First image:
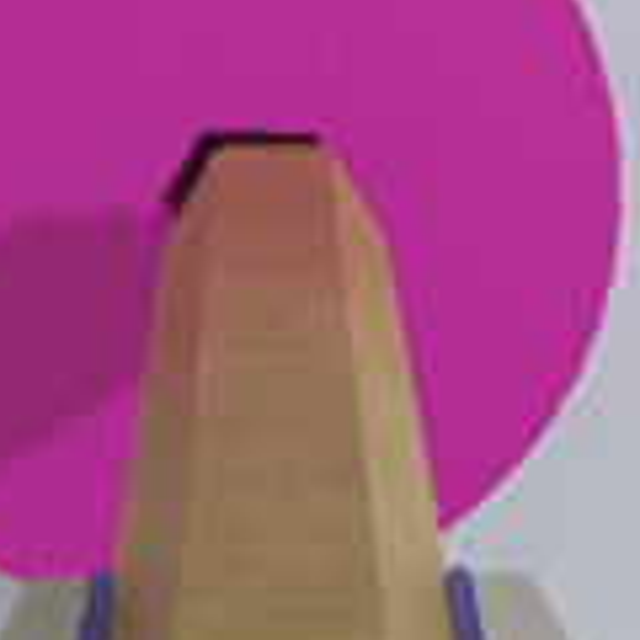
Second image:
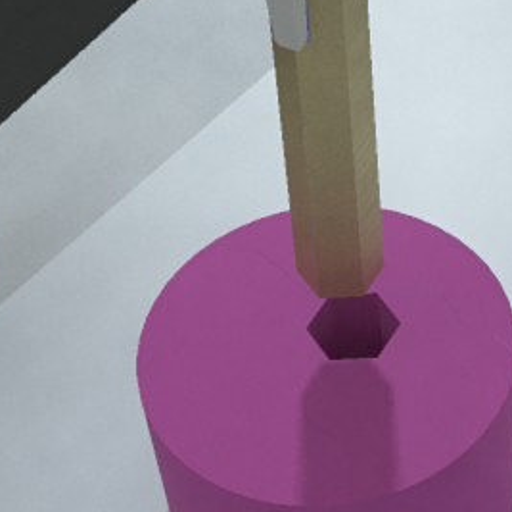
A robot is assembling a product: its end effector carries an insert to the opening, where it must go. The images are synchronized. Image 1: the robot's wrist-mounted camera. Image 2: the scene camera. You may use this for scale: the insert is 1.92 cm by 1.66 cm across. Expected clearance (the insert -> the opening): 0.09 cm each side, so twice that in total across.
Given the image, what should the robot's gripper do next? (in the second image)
Shift the insert 1.2 mm right and 3.4 mm to the near side. Then slide it straight in.
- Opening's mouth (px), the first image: [257, 227]
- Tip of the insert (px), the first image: [274, 239]
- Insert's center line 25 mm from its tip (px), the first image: [275, 324]
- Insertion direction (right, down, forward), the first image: [0.04, -0.19, 0.98]
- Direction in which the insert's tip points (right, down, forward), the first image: [0.01, -0.20, 0.98]
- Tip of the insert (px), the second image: [340, 268]
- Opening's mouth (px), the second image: [353, 326]
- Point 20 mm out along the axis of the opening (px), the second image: [346, 268]
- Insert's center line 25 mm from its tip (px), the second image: [333, 188]
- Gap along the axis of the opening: 16.1 mm
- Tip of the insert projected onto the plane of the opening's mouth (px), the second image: [346, 314]
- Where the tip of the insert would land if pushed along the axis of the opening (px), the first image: [280, 197]

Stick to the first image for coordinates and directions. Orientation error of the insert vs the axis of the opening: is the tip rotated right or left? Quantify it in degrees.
Left, 2°

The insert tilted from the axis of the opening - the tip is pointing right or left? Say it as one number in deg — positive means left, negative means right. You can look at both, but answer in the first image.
2
